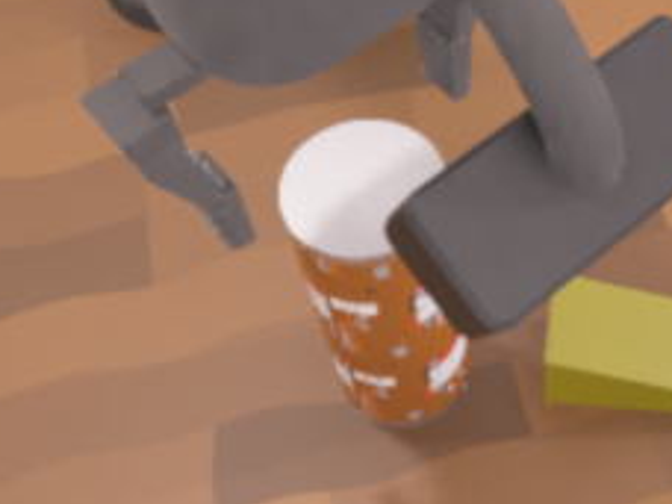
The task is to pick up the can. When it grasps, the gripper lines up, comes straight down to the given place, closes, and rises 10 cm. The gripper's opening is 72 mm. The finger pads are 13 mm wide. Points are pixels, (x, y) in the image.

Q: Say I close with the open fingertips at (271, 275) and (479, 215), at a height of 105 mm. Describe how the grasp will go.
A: It's held firmly, and lifts cleanly.
